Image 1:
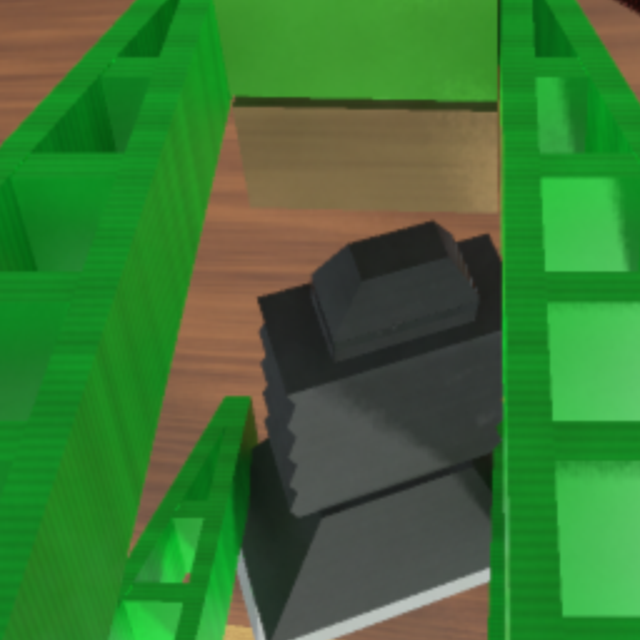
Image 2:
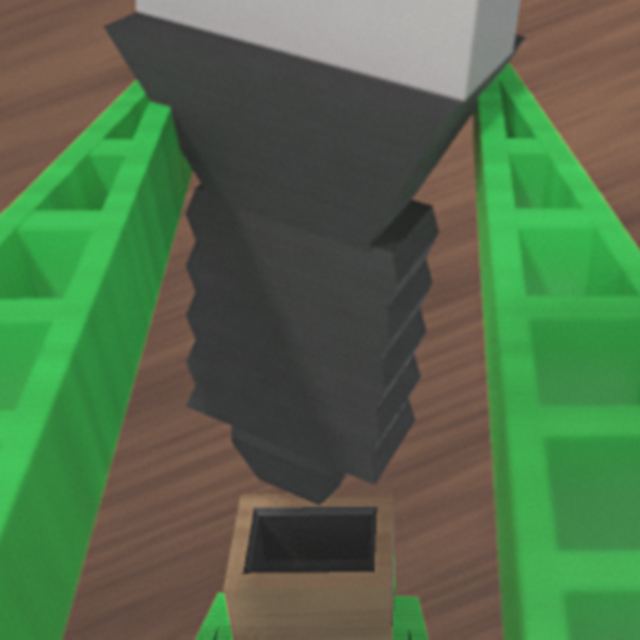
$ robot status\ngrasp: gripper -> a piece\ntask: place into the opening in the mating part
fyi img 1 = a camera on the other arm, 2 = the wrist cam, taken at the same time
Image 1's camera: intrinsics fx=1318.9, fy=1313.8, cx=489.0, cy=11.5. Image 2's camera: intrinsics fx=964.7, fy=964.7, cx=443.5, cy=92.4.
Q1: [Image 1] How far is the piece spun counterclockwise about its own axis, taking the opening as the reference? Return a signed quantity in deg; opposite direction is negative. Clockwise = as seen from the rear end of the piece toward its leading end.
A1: -24
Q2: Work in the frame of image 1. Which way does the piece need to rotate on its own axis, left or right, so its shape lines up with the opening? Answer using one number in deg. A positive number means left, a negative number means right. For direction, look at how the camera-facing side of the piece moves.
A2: +24
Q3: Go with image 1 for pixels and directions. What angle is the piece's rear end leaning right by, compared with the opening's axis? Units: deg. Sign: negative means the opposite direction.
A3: -5
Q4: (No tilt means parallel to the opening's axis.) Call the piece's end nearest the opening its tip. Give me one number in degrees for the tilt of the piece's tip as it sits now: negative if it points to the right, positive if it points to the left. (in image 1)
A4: -5°
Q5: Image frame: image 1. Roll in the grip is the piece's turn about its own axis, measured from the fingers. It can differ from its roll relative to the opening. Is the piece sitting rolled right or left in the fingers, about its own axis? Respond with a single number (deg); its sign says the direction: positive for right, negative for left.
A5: +23
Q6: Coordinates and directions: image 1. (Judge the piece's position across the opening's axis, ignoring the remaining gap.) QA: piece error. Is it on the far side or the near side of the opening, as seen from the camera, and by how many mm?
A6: Near side, 0.6 mm
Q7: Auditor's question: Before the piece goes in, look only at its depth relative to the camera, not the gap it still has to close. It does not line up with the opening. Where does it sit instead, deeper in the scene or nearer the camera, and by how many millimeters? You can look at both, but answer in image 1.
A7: Nearer the camera, 0.6 mm
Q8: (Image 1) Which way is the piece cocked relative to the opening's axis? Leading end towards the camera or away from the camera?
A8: towards
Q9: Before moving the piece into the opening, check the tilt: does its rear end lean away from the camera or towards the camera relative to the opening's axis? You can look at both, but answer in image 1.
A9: away
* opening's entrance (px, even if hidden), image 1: [381, 151]
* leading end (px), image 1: [398, 250]
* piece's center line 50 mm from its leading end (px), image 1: [377, 496]
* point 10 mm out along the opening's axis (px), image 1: [387, 234]
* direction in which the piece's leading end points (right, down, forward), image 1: [0.10, -0.68, -0.72]
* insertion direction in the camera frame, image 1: [0.00, -0.76, -0.65]
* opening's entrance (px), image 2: [312, 538]
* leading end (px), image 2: [297, 480]
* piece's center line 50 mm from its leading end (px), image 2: [323, 68]
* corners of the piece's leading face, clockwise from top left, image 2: [276, 455], [336, 480], [319, 505], [258, 479]
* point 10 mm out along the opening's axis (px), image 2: [306, 483]
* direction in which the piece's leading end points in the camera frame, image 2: [-0.11, 0.90, 0.42]
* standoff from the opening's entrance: 11.4 mm
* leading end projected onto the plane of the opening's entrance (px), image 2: [304, 543]
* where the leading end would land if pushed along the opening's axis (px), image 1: [391, 156]
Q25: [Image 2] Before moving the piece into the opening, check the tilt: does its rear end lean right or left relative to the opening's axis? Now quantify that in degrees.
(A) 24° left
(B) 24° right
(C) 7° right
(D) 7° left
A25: C
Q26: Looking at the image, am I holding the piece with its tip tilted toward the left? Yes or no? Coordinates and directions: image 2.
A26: Yes
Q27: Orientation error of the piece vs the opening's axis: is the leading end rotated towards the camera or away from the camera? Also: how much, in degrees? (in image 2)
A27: towards, 5°
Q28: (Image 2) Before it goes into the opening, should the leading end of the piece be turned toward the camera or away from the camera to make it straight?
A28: away
